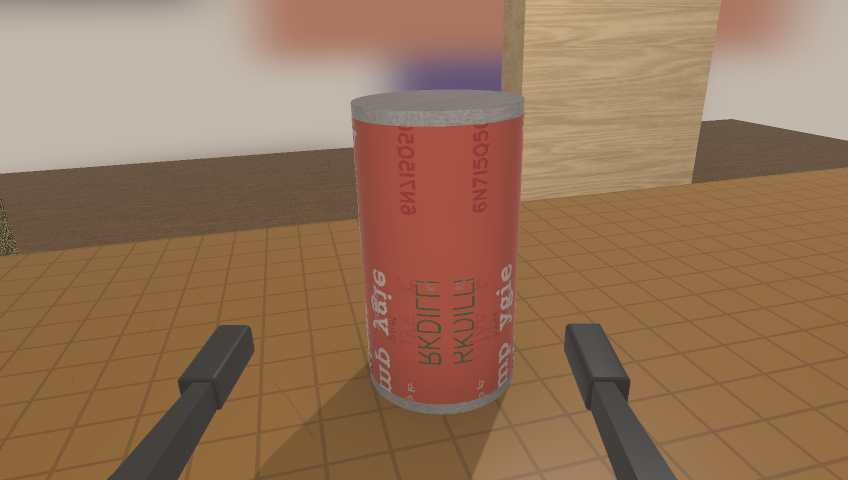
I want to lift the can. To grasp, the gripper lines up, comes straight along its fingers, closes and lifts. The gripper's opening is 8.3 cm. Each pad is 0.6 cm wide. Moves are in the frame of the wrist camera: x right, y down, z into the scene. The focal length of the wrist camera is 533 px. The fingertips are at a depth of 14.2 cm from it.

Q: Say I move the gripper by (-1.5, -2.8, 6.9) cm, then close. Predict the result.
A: A finger hits the can on the way in.

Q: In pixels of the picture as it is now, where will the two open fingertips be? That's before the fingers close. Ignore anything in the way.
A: (270, 236) and (479, 234)

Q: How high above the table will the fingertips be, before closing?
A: 7.1 cm
